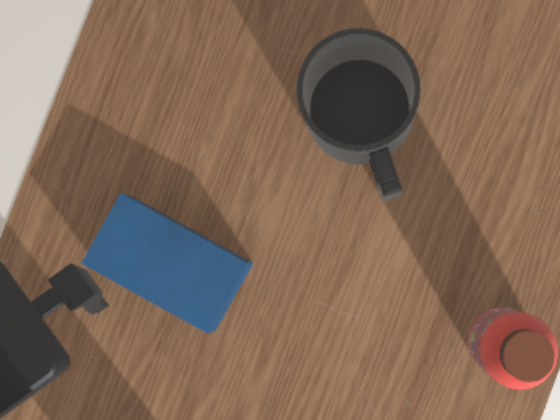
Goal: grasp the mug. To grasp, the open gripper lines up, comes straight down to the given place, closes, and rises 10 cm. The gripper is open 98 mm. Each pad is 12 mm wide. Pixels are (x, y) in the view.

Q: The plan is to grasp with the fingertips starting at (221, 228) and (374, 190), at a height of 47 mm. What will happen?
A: A finger hits the mug on the way in.
